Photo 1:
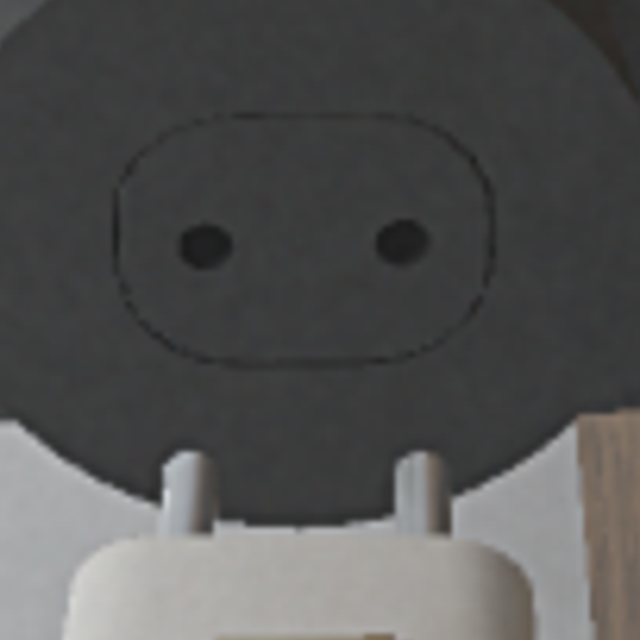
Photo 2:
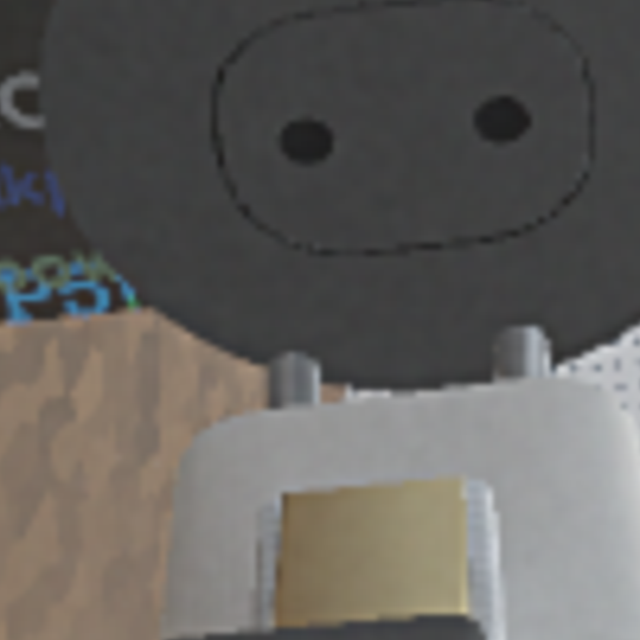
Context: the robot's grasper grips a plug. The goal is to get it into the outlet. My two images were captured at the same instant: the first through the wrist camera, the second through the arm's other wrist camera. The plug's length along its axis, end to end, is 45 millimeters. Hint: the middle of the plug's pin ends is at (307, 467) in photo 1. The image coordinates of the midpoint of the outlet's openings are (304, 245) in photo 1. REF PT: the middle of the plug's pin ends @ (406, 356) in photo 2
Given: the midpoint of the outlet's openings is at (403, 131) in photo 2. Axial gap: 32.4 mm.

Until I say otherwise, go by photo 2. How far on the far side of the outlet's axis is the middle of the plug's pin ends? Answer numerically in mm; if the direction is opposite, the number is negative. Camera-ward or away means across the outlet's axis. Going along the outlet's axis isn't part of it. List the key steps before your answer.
Photo 2: tip at (406, 356), outlet at (403, 131)
Photo 1: tip at (307, 467), outlet at (304, 245)
Let g be the gap along the axis, d the offset away from photo 2's camera, and s the offset to the right in photo 2
s ≈ 0.0 mm
In photo 2 it looks 18.6 mm out along the axis: 0.58 g + 0.81 d = 18.6
In photo 1 it looks 18.4 mm out along the axis: 0.56 g - 0.82 d - 0.1 s = 18.4
Solving: g = 32.5 mm, d = -0.3 mm
Answer: -0.3
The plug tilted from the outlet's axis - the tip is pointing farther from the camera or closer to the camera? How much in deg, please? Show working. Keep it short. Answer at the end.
If it were straight, the plug would be seen about 42° from end-on
It's seen about 38° from end-on
Its back end leans 42 - 38 = 4° closer to the camera, so its tip points farther from the camera
Answer: 4° farther
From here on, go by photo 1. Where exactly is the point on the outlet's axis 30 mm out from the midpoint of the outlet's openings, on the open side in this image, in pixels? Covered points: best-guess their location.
(307, 446)
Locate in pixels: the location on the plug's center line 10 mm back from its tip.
(305, 555)
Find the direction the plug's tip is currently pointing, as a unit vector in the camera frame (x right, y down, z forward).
[0.03, -0.63, 0.77]
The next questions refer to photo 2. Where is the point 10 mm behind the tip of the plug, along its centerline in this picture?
(410, 435)
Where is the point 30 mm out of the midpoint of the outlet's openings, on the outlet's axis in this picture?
(406, 339)
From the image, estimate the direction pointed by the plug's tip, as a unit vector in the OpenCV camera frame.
[-0.02, -0.52, 0.85]
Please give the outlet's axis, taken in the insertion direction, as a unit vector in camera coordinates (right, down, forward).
[0.00, -0.58, 0.81]
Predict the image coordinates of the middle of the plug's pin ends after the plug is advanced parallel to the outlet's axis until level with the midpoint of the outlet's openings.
(403, 129)
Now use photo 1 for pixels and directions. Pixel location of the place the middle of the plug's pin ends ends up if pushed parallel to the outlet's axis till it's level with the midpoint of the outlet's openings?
(304, 247)
